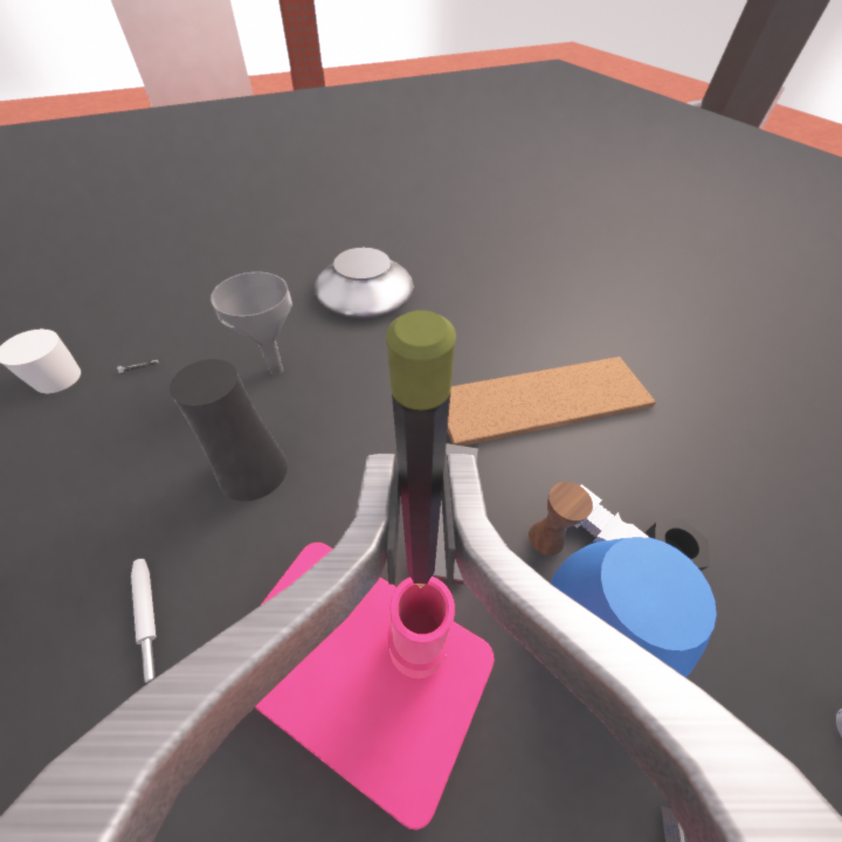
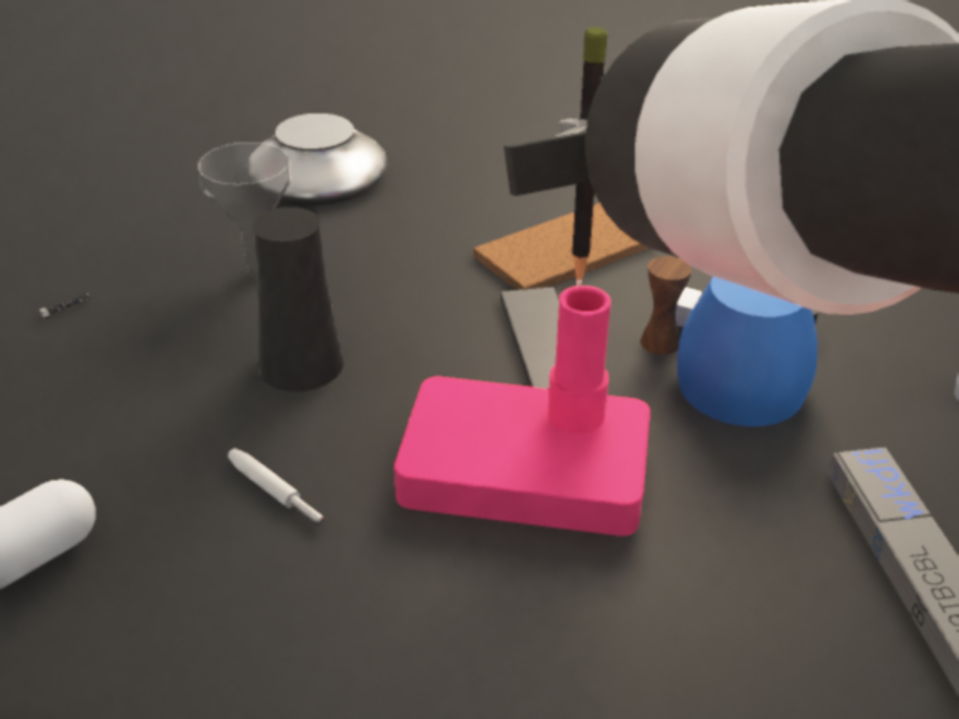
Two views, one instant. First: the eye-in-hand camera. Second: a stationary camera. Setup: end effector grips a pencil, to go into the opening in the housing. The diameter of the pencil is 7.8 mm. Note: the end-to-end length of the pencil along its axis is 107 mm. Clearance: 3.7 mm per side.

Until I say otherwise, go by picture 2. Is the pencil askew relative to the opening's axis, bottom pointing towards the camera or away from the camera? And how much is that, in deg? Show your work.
Bottom at (578,286)
50 mm back along its center line: (586,176)
If it were straight, that would be at (586,173)
The difference has a component of 3.3 px towards the camera
At about 1.3 px/mm, that's 3.3 / 1.3 = 2.5 mm
Its top leans asin(2.5 / 50) = 3° that way, so its bottom points away from the camera
=> away, 3 deg
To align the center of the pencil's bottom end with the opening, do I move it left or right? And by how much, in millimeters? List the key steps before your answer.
Bottom at (578,286), opening at (585,299)
Gap along the axis ≈ 2.7 mm
Pushed straight in, it lands at (578,292)
Its miss has a component of 7.2 px left
Scale that way ≈ 2.55 px/mm
Offset = 7.2 / 2.55 = 2.8 mm
=> right, 2.8 mm
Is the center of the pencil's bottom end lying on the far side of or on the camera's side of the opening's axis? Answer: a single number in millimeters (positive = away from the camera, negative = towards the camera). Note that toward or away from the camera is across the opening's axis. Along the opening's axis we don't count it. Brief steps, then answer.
Picture 2: bottom at (578,286), opening at (585,299)
Picture 1: bottom at (421,586), opening at (422,607)
Let g be the gap along the axis, d the offset away from picture 2's camera, and s the offset to the right in picture 2
s ≈ -2.8 mm
In picture 2 it looks 4.9 mm out along the axis: 0.83 g + 0.56 d = 4.9
In picture 1 it looks 5.9 mm out along the axis: 0.25 g + 0.91 d - 0.33 s = 5.9
Solving: g = 2.7 mm, d = 4.7 mm
=> 4.7
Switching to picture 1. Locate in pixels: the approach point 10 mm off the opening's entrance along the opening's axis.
(423,598)
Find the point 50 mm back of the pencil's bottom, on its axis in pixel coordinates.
(421,526)
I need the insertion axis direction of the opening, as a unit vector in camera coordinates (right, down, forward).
[-0.03, 0.62, 0.78]
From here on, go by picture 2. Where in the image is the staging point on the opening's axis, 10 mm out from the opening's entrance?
(586,278)
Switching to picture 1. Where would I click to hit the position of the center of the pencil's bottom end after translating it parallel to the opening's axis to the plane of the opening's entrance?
(420,589)
